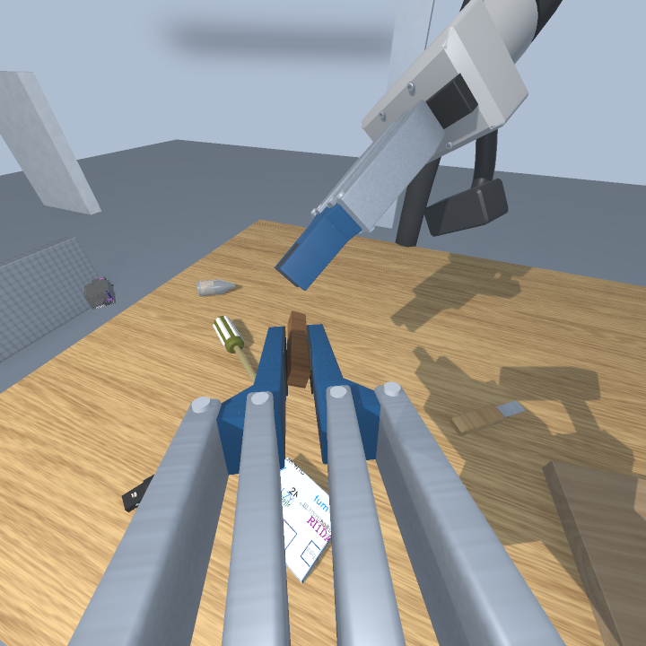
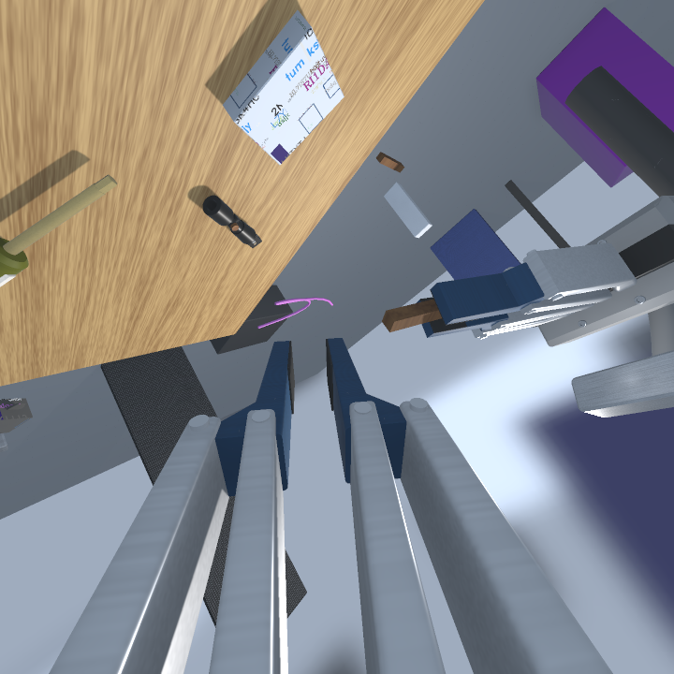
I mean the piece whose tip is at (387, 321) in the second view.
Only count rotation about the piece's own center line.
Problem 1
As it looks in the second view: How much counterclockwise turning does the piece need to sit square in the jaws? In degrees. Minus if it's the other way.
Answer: -18
